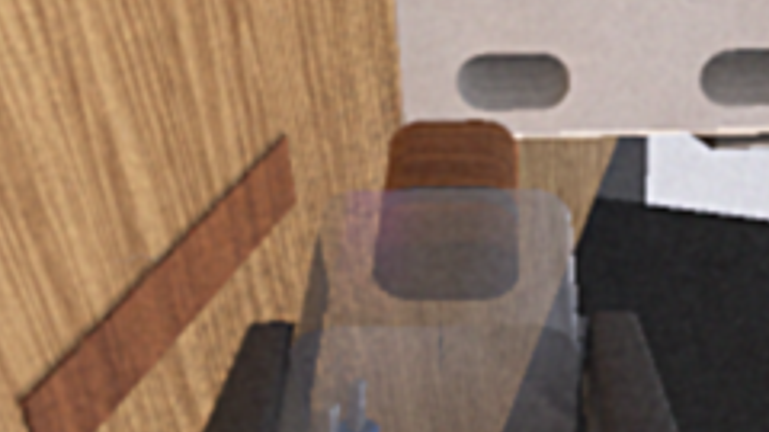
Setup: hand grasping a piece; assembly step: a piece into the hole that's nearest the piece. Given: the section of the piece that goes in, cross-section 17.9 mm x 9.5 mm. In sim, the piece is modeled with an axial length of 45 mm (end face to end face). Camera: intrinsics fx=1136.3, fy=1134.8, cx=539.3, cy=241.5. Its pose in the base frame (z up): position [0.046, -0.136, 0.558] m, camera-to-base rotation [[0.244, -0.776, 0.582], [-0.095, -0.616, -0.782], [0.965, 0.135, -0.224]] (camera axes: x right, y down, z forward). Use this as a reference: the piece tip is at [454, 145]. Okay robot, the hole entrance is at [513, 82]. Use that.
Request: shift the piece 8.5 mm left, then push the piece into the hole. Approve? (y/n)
No. That move goes the wrong way. Tilt the piece's rear end 12.2° towards the camera, pivoting on its leading end. Shift the piece 8.5 mm right. Then slide it straight in.
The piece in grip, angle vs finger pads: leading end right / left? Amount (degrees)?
Right, 1.2°
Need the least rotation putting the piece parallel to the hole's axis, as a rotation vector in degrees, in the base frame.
[-3, 2, -12]
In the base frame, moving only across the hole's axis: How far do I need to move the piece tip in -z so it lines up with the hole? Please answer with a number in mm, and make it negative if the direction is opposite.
-8.1
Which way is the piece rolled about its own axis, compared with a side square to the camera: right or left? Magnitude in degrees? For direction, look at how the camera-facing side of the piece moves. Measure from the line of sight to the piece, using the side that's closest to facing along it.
Left, 5.9°
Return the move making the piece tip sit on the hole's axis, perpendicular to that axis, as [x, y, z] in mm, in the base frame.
[2.2, -1.3, 8.1]
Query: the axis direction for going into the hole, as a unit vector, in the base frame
[0.88, -0.37, -0.29]
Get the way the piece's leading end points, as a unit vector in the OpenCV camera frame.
[-0.02, -0.66, 0.75]
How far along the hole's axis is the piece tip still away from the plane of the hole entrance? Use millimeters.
24.6 mm
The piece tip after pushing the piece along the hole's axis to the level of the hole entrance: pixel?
[459, 80]
